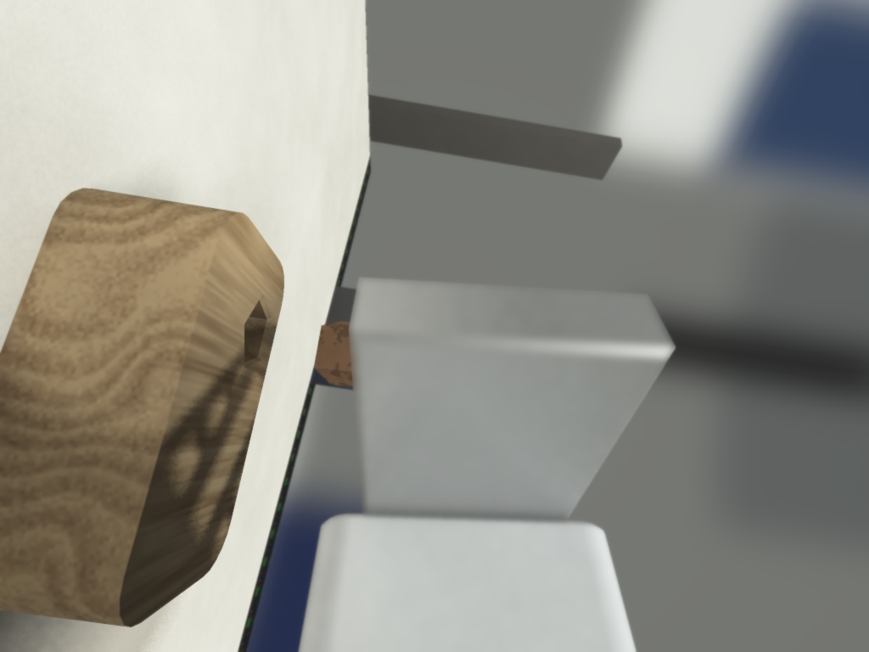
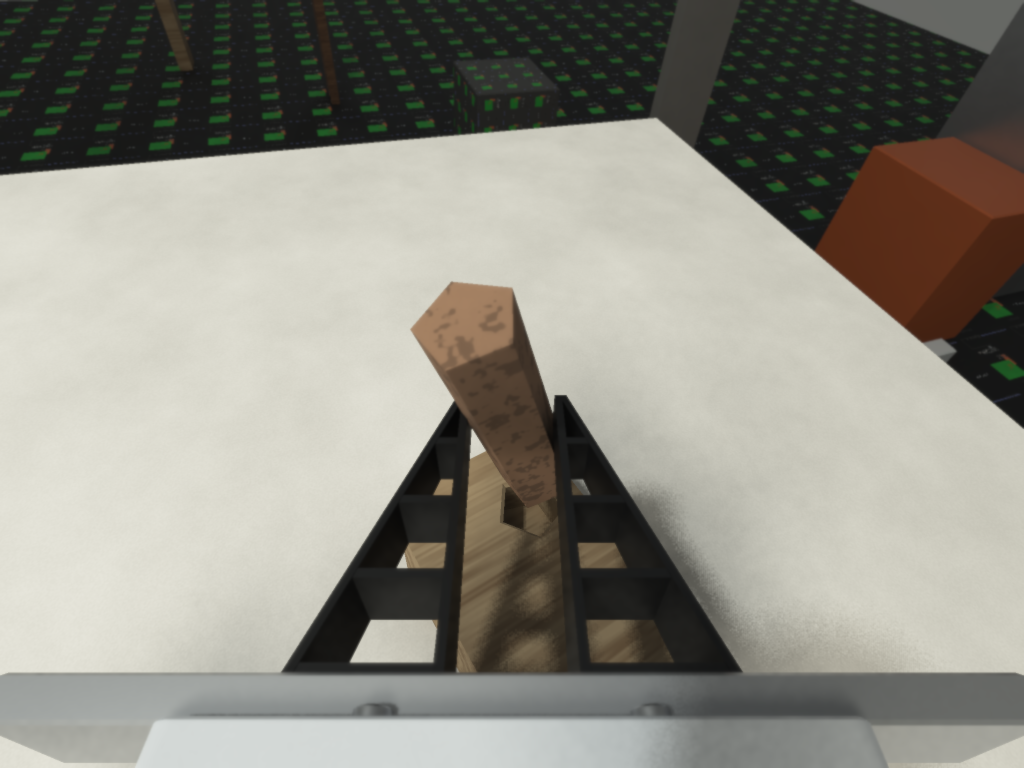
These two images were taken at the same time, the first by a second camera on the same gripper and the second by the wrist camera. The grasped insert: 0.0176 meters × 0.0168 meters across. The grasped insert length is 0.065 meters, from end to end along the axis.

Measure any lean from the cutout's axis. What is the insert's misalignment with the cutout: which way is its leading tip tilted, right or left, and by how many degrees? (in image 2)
Right, 13 degrees
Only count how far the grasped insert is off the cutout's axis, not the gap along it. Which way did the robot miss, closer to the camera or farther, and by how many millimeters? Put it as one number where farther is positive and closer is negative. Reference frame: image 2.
-3 mm
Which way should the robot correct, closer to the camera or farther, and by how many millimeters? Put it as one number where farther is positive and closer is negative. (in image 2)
+3 mm
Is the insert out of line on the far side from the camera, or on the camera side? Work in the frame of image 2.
On the camera side, 3 mm.
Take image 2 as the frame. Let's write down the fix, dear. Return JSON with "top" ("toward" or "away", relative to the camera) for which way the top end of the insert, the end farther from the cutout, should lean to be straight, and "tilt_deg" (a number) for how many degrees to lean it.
{"top": "away", "tilt_deg": 13}
